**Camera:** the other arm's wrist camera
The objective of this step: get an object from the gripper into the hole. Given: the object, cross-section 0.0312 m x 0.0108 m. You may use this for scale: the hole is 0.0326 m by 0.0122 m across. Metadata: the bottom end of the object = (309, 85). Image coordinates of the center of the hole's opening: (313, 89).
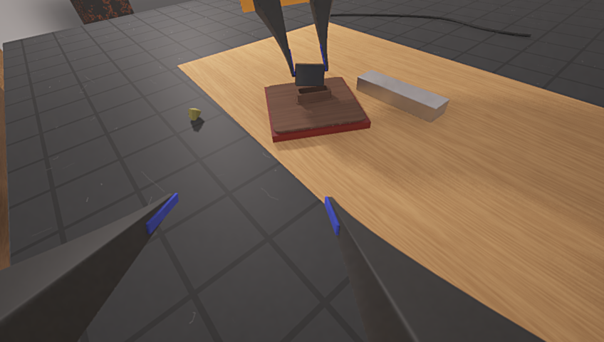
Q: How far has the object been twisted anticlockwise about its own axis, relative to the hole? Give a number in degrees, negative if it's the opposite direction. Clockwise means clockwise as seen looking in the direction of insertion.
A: -2
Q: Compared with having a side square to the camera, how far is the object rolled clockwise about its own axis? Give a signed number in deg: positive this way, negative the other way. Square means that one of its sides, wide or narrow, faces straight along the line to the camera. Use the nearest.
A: -10
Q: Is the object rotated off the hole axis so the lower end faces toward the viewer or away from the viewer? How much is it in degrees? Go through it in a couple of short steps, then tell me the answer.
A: If it were straight, the object would be seen about 63° from end-on
It's seen about 79° from end-on
Its rear end leans 79 - 63 = 16° away from the viewer, so its lower end points toward the viewer
Answer: toward, 16°
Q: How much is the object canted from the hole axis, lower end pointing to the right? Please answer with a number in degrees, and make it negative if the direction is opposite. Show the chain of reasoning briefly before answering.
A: Lower end at (309, 85)
20 mm back along its center line: (310, 65)
If it were straight, that would be at (308, 67)
The difference has a component of 1.5 px to the right
At about 0.95 px/mm, that's 1.5 / 0.95 = 1.6 mm
Its rear end leans asin(1.6 / 20) = 5° that way, so its lower end points to the left
Answer: -5
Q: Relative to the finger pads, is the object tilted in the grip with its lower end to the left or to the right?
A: left
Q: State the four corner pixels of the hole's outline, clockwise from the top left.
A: (297, 88), (326, 85), (328, 90), (299, 94)
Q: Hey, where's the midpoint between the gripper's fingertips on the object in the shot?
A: (310, 73)
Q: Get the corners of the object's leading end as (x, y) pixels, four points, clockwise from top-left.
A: (295, 84), (321, 84), (323, 86), (296, 86)
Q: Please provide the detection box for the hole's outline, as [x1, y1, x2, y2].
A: [297, 85, 328, 94]
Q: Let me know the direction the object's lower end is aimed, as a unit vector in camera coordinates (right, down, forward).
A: [-0.03, 0.87, 0.50]
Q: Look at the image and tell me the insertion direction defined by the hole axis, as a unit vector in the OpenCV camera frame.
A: [0.05, 0.70, 0.71]
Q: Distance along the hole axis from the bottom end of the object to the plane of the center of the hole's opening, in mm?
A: 5.2 mm
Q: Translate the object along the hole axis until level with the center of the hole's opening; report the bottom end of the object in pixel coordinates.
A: (309, 89)
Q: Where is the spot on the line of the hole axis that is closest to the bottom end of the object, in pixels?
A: (312, 85)
